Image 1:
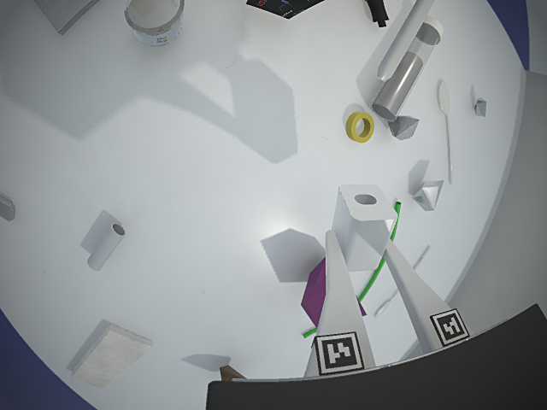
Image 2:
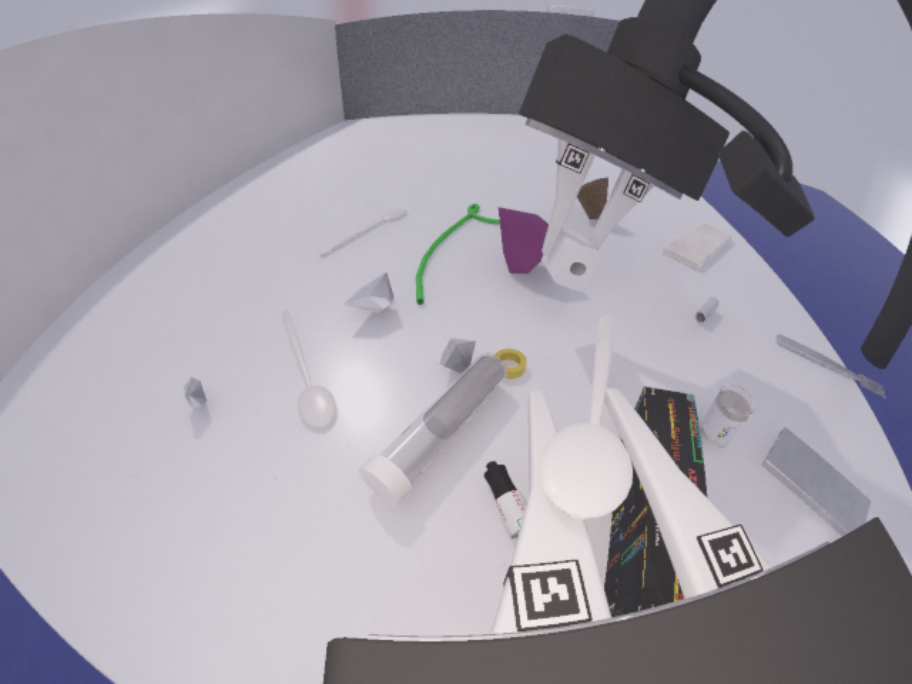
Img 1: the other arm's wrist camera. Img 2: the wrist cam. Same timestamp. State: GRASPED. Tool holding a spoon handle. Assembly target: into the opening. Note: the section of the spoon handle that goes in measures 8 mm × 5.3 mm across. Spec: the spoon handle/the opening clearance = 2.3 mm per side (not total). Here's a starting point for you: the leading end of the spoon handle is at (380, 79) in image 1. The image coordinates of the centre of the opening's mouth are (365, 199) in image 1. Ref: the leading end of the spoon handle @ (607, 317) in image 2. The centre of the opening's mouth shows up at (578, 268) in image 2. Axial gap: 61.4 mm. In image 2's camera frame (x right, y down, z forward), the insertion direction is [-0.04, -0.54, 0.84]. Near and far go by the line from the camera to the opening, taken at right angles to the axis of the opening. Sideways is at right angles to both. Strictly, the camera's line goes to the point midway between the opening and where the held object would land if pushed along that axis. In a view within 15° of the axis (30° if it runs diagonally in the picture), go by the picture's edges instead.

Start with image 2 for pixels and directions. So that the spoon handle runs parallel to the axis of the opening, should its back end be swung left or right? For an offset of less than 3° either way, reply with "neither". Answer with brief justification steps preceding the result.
Leading end at (607, 317)
50 mm back along its center line: (604, 351)
If it were straight, that would be at (642, 368)
The difference has a component of 38.4 px left
At about 1.84 px/mm, that's 38.4 / 1.84 = 20.9 mm
Its back end leans asin(20.9 / 50) = 25° that way, so its leading end points right
Answer: Right
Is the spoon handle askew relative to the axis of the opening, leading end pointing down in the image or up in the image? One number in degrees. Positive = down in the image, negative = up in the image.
+8
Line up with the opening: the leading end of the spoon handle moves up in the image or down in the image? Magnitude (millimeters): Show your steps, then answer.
Leading end at (607, 317), opening at (578, 268)
Gap along the axis ≈ 61.4 mm
Pushed straight in, it lands at (576, 275)
Its miss has a component of 6.4 px down in the image
Scale that way ≈ 1.31 px/mm
Offset = 6.4 / 1.31 = 4.9 mm
Answer: 4.9 mm up
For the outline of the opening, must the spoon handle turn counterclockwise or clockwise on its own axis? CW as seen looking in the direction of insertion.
Clockwise
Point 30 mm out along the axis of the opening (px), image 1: (376, 146)
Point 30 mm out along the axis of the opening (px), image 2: (592, 286)
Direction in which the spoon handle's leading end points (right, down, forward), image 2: [0.38, -0.37, 0.85]
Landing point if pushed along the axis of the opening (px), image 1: (361, 194)
